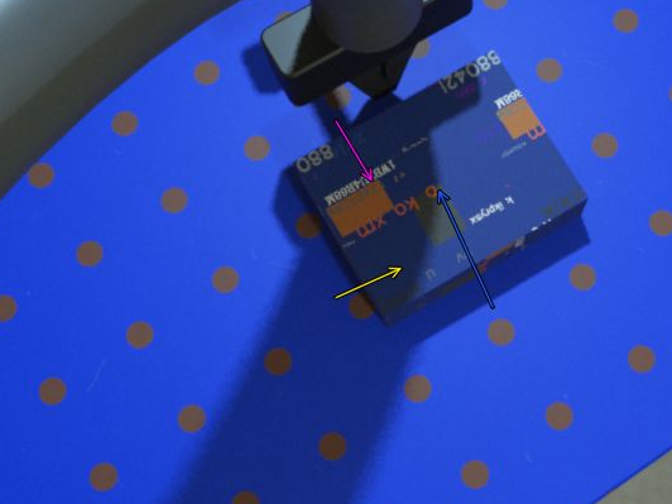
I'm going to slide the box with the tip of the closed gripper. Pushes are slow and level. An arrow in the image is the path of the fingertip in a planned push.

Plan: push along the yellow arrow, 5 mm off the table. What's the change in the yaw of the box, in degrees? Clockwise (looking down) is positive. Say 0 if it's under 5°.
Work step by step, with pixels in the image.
The push goes from (335, 297) to (400, 268).
In the image, it goes mostly right.
The center of mass is at (440, 189). Projected to the push's height, it's at (440, 196).
The push's line passes below the center of mass.
Pushing right, below the center of mass, turns it counterclockwise.
Answer: -10
